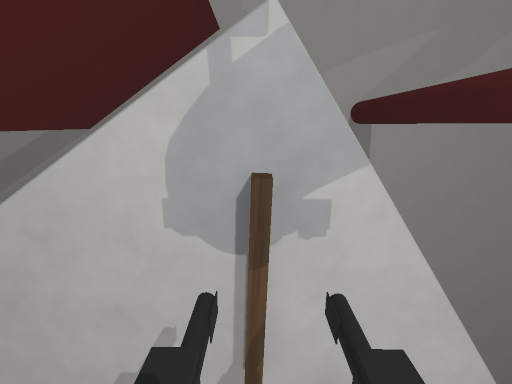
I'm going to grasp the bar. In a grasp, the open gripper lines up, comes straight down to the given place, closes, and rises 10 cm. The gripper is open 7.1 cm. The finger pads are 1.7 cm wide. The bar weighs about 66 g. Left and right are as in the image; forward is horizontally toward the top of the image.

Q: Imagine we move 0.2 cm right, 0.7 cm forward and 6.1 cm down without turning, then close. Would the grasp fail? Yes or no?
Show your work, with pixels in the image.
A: Open fingertips: (229, 250) and (311, 251)
Their height above the table: 3.3 cm
Way in: clear.
Between the pads: nothing. They close 0.7 cm short of it.
Answer: Yes

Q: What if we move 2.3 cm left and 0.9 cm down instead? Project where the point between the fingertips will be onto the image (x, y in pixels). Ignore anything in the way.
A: (237, 293)

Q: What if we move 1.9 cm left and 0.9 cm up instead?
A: (242, 311)

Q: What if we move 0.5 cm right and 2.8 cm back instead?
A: (278, 337)

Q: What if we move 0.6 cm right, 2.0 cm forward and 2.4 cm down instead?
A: (278, 257)
